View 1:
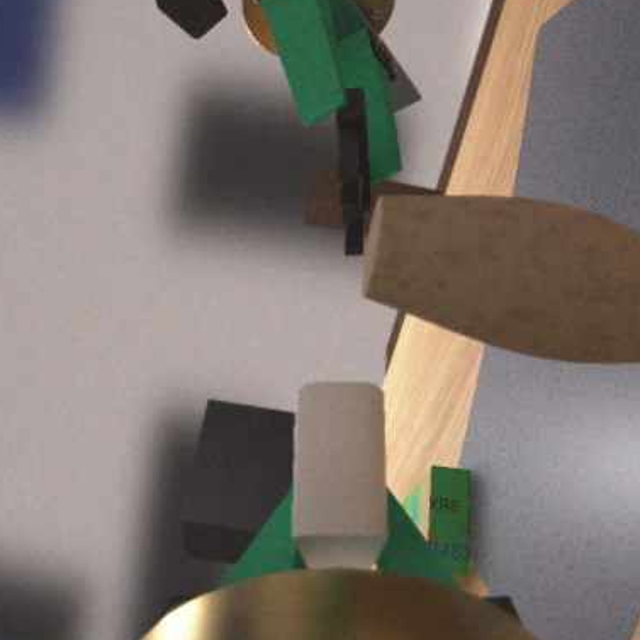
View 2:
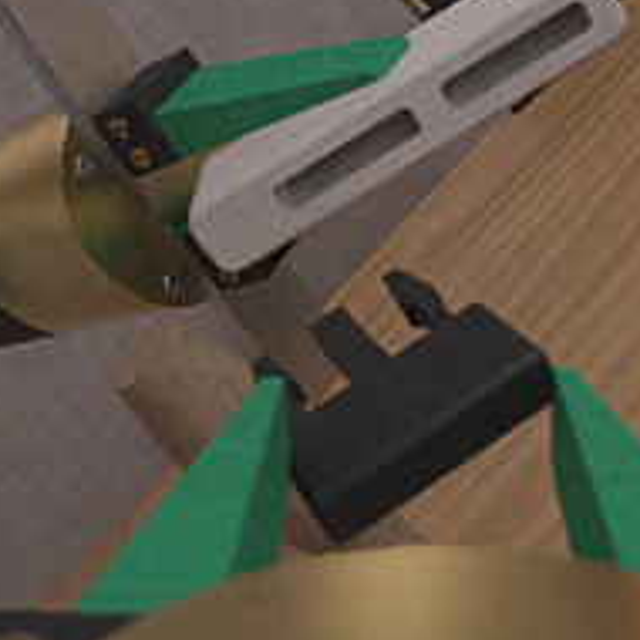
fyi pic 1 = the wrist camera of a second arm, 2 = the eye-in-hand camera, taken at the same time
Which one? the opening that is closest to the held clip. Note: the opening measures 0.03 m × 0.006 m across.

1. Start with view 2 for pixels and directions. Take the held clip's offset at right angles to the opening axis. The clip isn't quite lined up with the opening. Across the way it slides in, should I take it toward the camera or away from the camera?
toward
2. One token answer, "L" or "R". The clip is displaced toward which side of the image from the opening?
L
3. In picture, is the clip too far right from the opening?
No
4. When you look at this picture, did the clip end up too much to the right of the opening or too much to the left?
left
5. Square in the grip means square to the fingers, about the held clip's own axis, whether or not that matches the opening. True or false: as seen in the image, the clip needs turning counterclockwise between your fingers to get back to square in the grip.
False
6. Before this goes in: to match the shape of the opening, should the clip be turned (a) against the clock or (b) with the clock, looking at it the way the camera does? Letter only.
a
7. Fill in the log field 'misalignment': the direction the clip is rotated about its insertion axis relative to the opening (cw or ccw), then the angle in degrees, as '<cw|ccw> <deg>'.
cw 5
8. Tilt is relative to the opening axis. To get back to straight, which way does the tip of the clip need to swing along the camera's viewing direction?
Toward the camera
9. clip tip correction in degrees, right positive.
17
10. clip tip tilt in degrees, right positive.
-17
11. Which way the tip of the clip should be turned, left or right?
It should be turned to the right.
